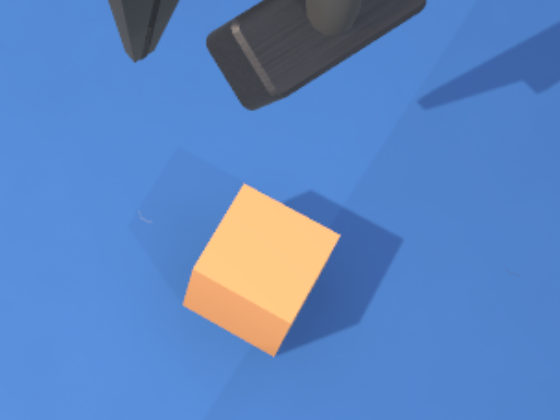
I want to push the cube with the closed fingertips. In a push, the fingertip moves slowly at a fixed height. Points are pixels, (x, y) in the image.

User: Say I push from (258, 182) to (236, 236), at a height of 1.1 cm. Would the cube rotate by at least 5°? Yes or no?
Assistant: Yes
